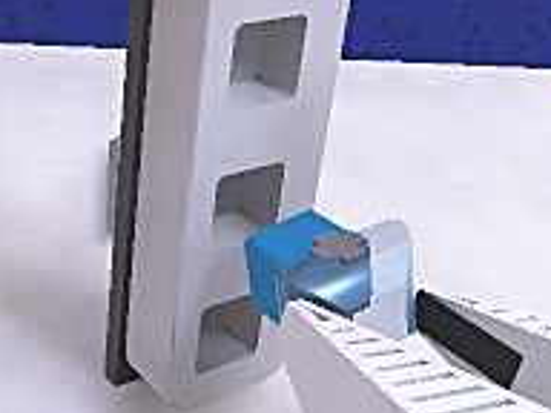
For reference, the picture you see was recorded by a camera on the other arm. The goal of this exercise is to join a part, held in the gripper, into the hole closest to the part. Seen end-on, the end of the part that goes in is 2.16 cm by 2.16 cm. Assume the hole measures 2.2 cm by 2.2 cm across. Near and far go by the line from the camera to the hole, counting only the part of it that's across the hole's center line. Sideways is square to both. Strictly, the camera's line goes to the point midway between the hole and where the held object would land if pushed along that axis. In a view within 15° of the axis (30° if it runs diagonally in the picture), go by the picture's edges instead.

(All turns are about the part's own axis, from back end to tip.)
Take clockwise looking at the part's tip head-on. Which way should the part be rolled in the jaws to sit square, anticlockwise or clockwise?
anticlockwise
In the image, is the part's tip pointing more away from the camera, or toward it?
away
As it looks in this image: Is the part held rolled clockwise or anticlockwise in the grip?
anticlockwise
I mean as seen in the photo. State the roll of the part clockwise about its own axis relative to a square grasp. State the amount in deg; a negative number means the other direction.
-24
